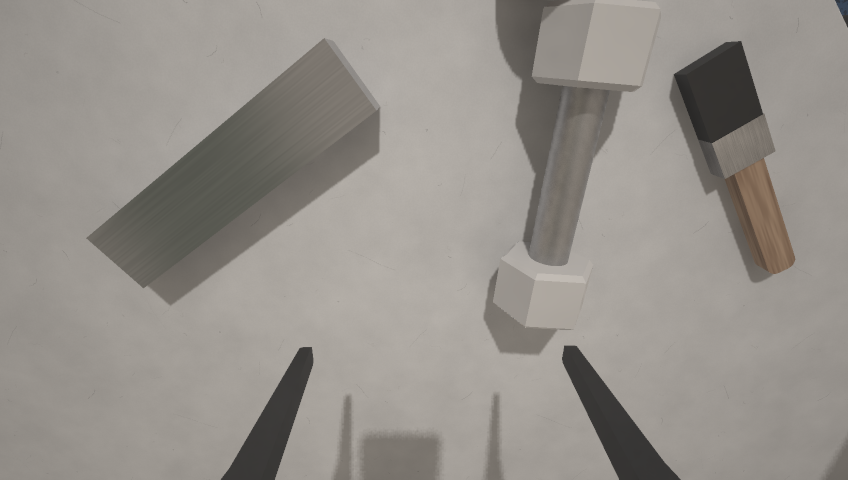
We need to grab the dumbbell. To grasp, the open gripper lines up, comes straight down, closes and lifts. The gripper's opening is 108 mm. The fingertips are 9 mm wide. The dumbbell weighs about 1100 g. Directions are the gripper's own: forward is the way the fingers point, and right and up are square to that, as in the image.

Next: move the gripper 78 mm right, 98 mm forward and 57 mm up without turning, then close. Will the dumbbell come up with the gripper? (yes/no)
yes

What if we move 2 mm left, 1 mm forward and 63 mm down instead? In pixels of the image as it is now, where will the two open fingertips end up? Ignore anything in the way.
(322, 456) and (541, 454)

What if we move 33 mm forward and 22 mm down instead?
(331, 348) and (536, 346)

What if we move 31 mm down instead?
(319, 409) and (553, 407)

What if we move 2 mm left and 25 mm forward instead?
(321, 320) and (542, 319)
